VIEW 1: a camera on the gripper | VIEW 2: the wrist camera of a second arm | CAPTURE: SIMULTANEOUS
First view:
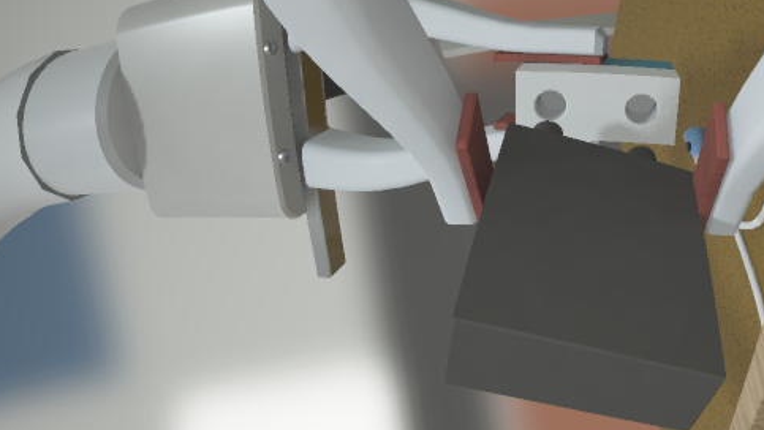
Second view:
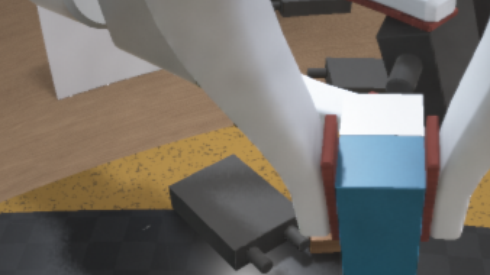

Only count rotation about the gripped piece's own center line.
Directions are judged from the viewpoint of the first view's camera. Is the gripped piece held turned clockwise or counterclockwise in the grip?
Clockwise
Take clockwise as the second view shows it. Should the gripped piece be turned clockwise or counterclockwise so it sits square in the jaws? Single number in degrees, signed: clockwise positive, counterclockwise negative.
15
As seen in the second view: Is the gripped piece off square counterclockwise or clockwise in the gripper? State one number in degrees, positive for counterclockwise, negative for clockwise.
15
